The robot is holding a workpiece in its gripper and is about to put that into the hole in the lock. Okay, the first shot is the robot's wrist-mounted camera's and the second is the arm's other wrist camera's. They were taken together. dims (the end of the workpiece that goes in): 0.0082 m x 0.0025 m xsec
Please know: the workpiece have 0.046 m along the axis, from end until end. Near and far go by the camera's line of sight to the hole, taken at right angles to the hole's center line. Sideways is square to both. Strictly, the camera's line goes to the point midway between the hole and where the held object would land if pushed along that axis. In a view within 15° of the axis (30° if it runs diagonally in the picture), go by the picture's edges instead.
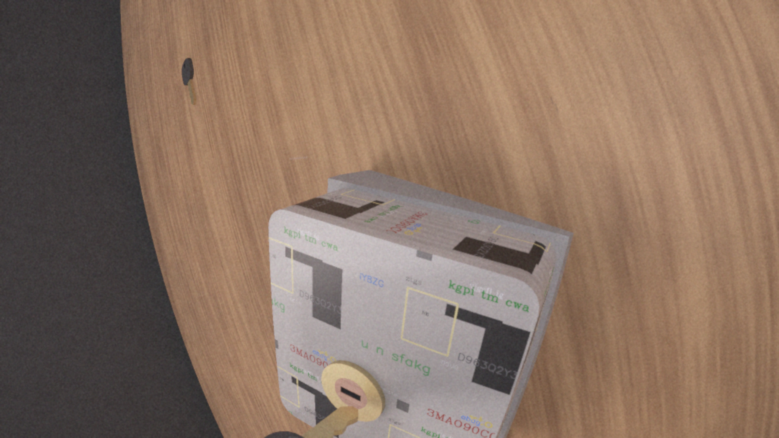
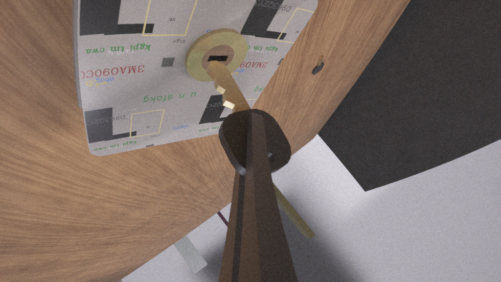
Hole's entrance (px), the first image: (350, 393)
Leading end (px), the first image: (355, 410)
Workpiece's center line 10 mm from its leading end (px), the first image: (337, 424)
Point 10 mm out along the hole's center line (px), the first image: (334, 409)
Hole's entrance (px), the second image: (218, 58)
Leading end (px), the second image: (212, 63)
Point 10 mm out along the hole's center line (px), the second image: (227, 75)
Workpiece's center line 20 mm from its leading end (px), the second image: (235, 105)
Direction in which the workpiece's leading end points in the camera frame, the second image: [-0.46, -0.85, 0.27]
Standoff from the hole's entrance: 4.7 mm
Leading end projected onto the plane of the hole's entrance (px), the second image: (208, 55)
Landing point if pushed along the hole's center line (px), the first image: (362, 402)
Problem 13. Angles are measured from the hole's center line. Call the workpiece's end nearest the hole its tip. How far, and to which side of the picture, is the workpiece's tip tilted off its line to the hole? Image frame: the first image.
6° to the right
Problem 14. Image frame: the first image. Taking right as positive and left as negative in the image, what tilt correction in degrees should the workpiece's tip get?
-6°
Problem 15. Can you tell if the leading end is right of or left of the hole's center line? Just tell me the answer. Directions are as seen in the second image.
Left
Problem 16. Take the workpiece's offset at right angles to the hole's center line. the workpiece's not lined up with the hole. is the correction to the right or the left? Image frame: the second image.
to the right
